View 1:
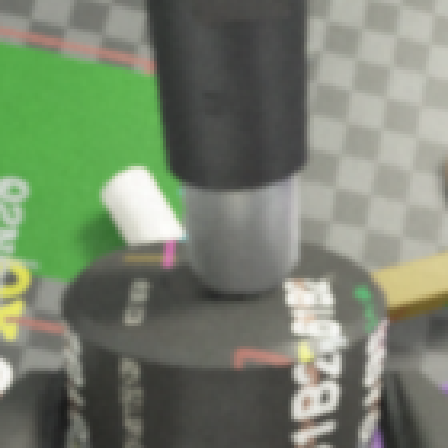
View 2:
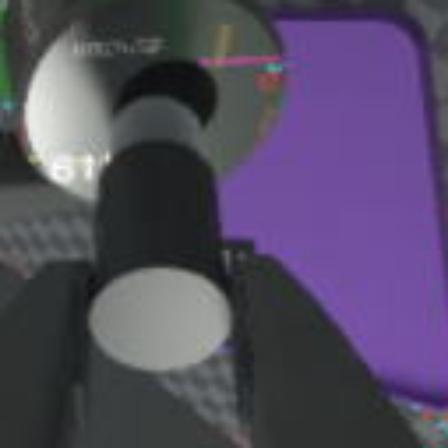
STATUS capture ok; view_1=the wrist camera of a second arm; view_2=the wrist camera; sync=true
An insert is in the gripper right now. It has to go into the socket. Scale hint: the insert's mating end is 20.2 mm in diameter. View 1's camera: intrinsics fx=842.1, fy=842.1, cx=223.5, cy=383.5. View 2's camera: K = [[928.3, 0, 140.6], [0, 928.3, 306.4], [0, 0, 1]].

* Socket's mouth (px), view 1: (220, 277)
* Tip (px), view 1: (244, 269)
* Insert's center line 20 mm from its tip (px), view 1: (238, 171)
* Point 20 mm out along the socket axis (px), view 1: (220, 173)
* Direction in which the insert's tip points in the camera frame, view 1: [0.07, 0.76, 0.65]
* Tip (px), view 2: (155, 130)
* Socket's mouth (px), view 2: (167, 105)
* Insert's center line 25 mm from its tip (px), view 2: (157, 197)
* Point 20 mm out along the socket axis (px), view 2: (188, 161)
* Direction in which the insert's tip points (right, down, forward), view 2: [0.00, -0.68, 0.73]
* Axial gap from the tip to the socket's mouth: 3 mm
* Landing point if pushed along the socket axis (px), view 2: (153, 122)
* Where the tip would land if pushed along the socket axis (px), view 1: (244, 282)

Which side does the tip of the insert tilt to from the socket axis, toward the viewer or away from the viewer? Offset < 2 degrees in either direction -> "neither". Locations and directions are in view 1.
Away

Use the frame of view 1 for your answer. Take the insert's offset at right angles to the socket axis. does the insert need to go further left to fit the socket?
yes

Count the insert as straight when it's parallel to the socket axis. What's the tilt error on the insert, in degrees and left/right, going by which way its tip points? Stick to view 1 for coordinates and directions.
4° right

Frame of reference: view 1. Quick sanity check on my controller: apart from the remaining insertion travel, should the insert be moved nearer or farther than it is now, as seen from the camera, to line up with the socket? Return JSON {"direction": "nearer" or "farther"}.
{"direction": "farther"}

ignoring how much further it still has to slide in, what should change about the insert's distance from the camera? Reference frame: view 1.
make it farther

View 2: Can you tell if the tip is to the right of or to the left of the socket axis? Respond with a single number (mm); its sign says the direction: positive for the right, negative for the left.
-4

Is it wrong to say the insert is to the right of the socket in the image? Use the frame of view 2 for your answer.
Yes
